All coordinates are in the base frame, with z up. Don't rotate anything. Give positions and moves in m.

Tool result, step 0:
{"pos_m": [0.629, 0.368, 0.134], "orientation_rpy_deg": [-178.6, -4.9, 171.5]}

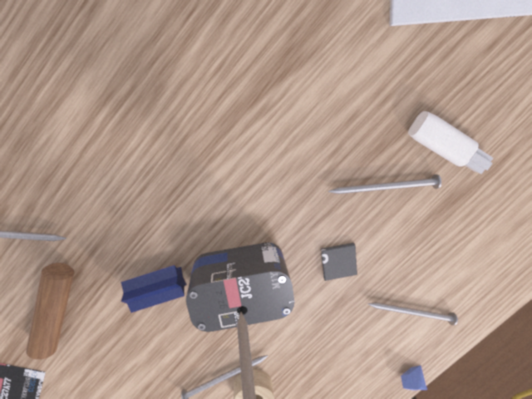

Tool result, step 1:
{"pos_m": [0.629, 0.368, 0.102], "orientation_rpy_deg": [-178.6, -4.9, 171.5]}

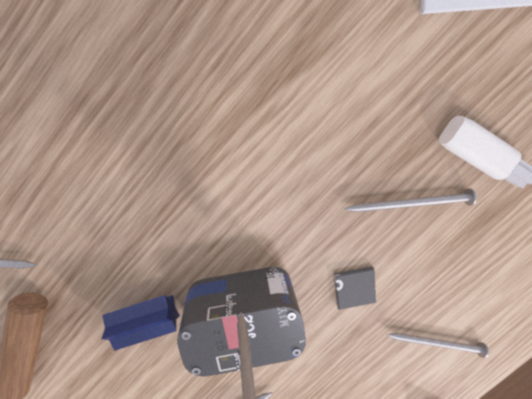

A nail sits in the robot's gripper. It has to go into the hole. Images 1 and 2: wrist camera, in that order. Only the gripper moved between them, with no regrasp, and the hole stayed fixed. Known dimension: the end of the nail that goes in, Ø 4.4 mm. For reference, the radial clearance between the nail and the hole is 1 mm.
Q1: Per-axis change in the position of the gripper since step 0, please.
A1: [0.000, 0.000, -0.032]
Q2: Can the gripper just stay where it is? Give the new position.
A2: [0.629, 0.368, 0.102]
